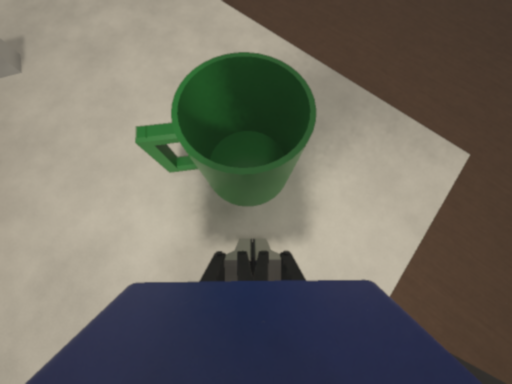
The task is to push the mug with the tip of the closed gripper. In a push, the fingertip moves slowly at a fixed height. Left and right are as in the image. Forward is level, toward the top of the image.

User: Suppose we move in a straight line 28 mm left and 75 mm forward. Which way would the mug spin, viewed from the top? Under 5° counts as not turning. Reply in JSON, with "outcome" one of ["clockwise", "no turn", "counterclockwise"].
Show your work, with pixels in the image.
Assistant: The push goes from [252, 249] to [222, 165].
In the image, it goes mostly up.
The center of mass is at [239, 149]. Projected to the push's height, it's at [241, 161].
The push's line passes left of the center of mass.
Pushing up, left of the center of mass, turns it clockwise.
Answer: {"outcome": "clockwise"}
